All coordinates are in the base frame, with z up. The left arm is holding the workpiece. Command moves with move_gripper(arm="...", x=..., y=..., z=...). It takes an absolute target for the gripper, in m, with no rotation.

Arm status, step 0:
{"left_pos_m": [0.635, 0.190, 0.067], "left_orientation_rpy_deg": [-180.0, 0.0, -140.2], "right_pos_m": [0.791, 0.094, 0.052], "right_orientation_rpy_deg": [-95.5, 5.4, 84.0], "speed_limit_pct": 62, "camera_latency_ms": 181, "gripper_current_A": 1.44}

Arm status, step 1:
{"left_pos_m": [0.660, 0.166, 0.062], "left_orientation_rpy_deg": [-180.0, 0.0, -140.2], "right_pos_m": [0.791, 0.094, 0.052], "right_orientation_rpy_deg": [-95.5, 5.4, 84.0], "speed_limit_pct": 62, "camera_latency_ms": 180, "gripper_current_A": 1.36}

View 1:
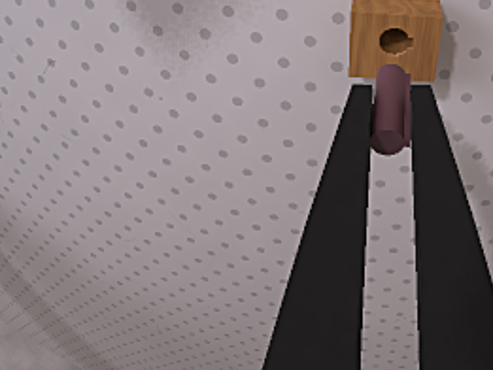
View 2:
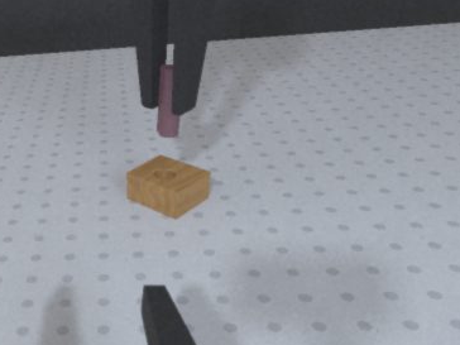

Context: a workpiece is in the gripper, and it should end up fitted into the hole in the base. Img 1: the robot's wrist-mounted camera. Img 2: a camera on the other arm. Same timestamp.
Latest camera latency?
180 ms
